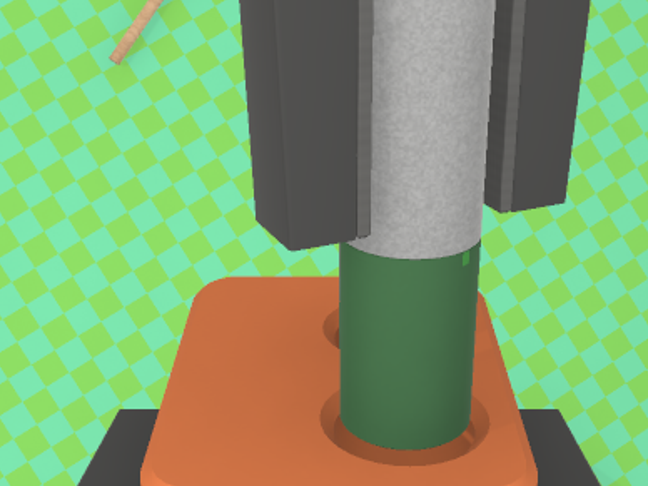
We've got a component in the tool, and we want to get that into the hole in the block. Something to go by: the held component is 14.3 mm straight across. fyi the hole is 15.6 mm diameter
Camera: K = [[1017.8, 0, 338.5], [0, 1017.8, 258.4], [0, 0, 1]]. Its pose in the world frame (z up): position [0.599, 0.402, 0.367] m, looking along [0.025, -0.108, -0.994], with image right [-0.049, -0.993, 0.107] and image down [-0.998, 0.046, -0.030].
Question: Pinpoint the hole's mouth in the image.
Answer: [404, 417]
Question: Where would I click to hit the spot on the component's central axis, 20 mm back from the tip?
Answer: [409, 247]
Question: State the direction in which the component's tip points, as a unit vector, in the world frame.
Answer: [-0.91, 0.00, -0.42]
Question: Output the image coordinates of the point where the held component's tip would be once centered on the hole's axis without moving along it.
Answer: [404, 415]
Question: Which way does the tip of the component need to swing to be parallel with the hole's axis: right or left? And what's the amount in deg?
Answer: 0°
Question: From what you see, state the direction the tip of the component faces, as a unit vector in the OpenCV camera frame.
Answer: [0.00, 0.92, 0.39]
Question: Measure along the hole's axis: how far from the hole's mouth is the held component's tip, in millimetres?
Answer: 0.2 mm
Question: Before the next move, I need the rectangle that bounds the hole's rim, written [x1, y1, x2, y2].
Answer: [334, 381, 475, 457]
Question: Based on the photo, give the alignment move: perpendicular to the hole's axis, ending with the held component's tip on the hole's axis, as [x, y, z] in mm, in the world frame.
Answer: [0.0, 0.0, 0.0]
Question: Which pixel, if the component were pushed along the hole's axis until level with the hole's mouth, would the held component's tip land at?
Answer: [404, 417]
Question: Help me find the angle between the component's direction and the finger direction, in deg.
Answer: 0
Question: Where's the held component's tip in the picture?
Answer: [404, 416]
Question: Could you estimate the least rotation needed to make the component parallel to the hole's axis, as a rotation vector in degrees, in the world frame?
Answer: [0, 0, 0]
